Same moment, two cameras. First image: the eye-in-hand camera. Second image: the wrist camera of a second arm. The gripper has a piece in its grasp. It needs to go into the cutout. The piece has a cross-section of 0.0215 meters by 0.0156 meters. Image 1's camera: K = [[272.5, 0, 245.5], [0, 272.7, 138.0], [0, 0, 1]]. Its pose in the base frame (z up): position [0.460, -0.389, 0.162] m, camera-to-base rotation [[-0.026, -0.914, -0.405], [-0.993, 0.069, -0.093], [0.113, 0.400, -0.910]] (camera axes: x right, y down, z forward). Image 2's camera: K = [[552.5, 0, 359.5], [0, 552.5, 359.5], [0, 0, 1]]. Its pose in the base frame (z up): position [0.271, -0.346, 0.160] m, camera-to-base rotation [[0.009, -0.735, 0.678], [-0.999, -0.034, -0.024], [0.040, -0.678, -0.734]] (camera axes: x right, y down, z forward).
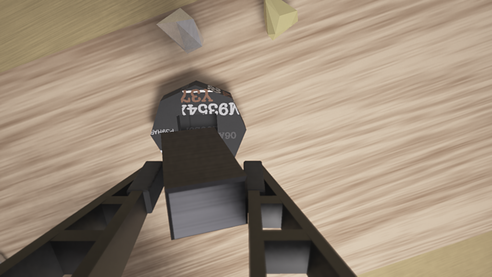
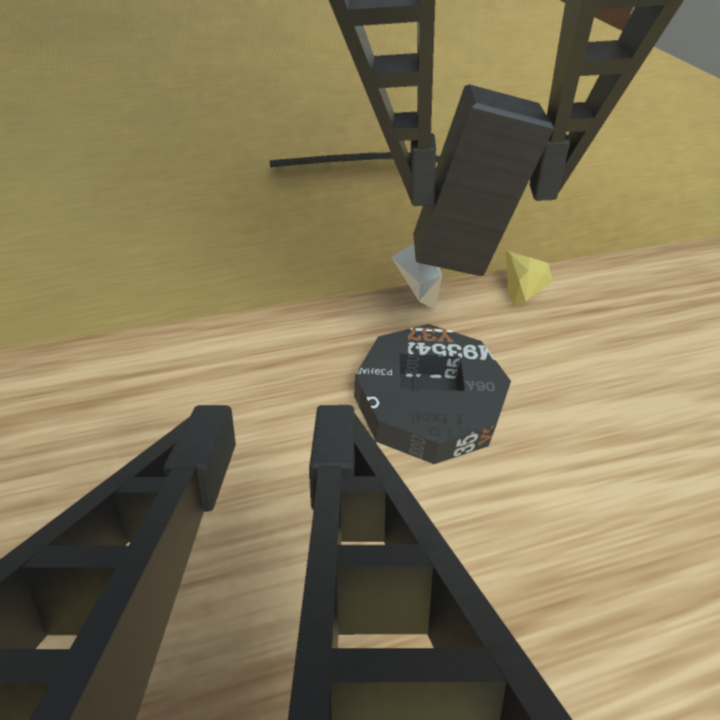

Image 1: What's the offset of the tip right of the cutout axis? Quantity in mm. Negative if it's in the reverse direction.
-2.6
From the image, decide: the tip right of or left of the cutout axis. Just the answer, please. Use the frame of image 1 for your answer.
Left
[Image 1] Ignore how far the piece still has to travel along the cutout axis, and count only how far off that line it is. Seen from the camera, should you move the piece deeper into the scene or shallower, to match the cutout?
Deeper
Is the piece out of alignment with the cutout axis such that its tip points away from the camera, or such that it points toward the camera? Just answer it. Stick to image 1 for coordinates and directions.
Away
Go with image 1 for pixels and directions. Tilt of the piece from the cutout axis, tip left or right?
Left
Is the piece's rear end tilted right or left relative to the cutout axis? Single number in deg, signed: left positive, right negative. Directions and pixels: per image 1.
-10
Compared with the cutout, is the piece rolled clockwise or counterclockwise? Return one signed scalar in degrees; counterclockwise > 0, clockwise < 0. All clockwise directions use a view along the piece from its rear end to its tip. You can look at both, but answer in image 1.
-1
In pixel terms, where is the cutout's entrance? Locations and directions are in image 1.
(197, 128)
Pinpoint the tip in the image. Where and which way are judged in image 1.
(189, 146)
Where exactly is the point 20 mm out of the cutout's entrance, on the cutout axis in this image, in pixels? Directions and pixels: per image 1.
(196, 142)
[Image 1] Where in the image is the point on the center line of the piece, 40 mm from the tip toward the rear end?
(205, 196)
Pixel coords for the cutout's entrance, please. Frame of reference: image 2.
(431, 371)
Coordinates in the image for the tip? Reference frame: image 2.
(446, 256)
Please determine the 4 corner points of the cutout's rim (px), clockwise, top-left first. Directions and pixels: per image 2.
(399, 353), (460, 356), (465, 391), (400, 388)
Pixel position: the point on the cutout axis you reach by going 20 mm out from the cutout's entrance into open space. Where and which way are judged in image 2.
(439, 331)
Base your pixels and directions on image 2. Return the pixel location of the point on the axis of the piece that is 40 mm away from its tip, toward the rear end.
(498, 130)
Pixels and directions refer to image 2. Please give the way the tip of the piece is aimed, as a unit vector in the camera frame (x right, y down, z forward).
[-0.23, 0.70, 0.68]
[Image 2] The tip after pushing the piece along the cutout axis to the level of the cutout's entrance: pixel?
(428, 353)
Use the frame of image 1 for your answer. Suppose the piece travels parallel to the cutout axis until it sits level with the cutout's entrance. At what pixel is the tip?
(195, 113)
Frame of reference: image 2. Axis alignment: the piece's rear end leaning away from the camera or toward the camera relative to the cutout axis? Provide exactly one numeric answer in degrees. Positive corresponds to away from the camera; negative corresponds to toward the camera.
6
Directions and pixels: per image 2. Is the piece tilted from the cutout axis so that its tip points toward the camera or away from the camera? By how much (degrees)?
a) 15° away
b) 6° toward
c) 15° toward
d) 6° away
b
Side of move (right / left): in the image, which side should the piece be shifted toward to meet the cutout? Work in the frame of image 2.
Right
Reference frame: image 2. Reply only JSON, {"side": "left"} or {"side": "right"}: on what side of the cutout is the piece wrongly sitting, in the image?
{"side": "left"}
